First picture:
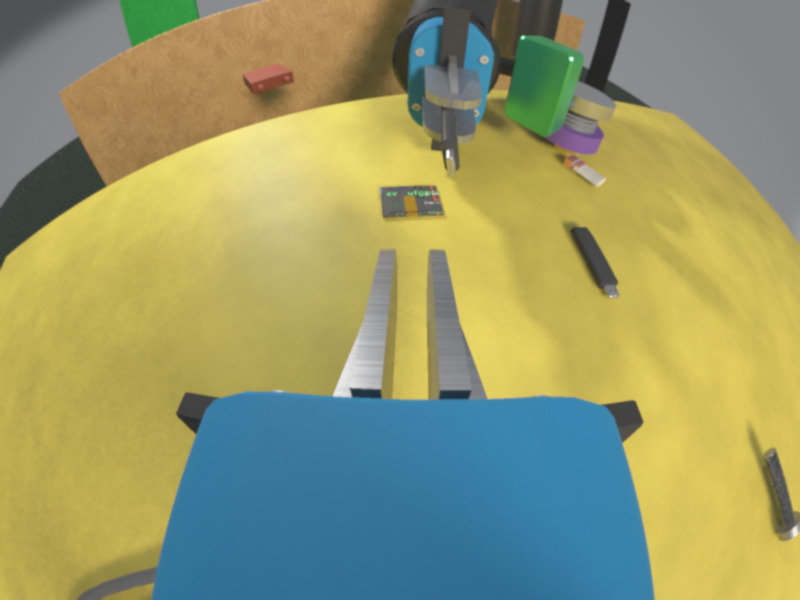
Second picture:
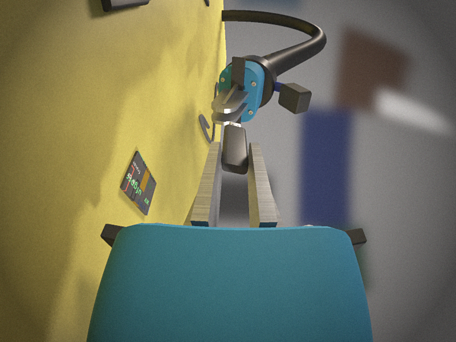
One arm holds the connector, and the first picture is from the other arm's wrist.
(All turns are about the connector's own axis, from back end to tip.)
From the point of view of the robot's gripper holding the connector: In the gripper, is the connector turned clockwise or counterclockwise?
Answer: clockwise

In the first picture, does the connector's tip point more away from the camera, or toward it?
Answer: toward
